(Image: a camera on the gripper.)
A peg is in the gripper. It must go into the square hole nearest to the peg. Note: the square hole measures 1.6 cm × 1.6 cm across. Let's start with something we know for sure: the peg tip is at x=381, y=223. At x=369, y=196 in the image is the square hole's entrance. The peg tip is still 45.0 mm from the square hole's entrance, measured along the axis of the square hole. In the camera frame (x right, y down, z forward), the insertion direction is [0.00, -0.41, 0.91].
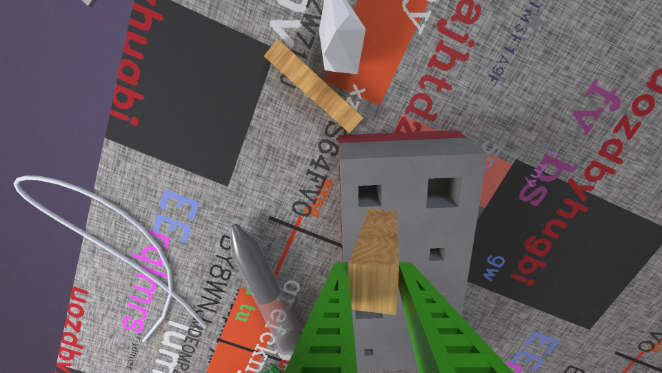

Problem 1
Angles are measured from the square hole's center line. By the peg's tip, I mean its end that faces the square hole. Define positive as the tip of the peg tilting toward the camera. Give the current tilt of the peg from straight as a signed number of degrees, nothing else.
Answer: -18
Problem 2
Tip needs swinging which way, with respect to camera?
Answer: Toward the camera.
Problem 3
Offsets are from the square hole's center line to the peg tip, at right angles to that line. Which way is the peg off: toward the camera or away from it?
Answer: Toward the camera, 4.5 mm.
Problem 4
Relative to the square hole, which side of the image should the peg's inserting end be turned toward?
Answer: Left
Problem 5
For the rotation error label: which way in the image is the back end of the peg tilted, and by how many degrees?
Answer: Left, 6°
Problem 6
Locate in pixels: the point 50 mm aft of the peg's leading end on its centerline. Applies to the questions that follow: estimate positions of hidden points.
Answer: x=377, y=254
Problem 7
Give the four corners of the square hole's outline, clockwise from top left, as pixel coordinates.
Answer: x=358, y=185, x=381, y=184, x=381, y=206, x=358, y=206
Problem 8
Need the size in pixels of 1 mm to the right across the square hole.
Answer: 1.5
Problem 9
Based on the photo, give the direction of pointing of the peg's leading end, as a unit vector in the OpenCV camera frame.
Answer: [0.18, -0.14, 0.97]
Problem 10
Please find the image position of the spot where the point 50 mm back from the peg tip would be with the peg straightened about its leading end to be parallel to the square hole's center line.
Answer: x=398, y=285
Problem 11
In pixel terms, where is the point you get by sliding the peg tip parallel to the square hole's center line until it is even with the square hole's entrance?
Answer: x=372, y=189
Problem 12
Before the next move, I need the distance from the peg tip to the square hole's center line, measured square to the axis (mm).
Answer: 5.2 mm
